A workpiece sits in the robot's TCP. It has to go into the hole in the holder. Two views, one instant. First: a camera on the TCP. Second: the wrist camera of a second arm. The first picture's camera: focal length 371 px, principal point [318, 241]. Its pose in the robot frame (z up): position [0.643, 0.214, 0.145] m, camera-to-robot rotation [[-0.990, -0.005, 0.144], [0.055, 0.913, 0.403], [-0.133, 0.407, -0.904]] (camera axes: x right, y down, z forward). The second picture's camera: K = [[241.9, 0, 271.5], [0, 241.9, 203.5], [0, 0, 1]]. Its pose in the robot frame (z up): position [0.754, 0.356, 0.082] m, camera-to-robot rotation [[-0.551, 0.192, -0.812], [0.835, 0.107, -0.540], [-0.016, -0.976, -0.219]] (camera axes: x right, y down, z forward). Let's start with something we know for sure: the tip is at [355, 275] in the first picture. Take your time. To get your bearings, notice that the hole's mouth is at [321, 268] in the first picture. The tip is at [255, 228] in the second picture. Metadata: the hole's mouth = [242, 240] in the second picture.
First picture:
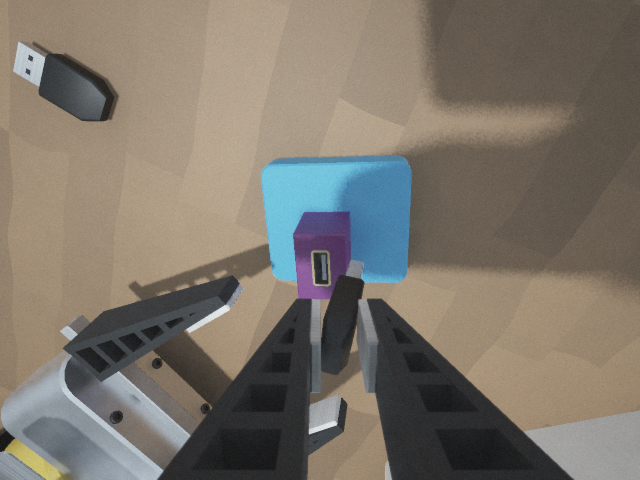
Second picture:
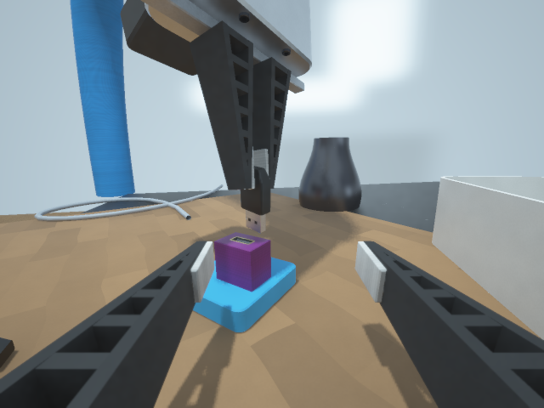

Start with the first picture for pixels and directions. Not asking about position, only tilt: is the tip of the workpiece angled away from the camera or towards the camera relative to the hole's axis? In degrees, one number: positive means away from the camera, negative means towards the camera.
-8.0
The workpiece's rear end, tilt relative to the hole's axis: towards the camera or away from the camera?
away
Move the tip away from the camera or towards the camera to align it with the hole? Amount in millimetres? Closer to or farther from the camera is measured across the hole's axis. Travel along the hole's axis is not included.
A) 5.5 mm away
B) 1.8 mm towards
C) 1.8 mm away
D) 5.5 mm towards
C
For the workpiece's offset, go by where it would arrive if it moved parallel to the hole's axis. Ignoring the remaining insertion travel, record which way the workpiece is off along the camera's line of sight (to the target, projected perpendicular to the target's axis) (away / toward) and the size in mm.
Toward, 1.8 mm
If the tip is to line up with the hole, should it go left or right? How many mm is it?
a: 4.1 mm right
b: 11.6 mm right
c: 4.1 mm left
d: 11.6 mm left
d
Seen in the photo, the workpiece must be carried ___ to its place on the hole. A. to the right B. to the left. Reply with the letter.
B
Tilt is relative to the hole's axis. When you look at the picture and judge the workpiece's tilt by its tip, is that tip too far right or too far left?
The tip is too far right.
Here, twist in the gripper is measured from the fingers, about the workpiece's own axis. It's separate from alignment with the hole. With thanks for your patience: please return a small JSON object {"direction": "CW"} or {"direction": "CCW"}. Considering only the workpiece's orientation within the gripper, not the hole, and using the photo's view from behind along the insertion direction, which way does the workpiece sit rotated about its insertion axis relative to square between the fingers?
{"direction": "CW"}
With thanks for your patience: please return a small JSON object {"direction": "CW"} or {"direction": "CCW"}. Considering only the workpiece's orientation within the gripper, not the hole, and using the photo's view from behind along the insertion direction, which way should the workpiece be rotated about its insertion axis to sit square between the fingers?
{"direction": "CCW"}
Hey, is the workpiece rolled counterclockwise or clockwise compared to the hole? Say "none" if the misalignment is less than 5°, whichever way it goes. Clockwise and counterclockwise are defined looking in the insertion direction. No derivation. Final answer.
clockwise
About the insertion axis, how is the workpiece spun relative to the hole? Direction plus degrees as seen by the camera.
CW 9.0°
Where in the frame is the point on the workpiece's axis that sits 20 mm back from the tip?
[343, 315]
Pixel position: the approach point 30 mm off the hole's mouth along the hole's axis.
[306, 321]
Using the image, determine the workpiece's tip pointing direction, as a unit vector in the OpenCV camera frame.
[0.25, -0.51, 0.83]
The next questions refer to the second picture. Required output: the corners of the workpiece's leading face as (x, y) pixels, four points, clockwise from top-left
[245, 226], [251, 224], [265, 230], [260, 233]
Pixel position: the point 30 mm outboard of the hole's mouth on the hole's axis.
[239, 185]
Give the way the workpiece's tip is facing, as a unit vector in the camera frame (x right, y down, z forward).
[-0.01, 0.93, 0.38]
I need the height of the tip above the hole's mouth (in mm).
3.4
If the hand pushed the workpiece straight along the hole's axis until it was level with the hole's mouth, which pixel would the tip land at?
[255, 234]
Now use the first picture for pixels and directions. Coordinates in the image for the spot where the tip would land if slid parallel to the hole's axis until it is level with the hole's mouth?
[355, 270]
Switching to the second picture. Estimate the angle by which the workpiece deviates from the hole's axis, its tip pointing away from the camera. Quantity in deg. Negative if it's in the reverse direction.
9.8
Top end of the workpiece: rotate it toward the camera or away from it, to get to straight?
Away
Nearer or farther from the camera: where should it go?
nearer
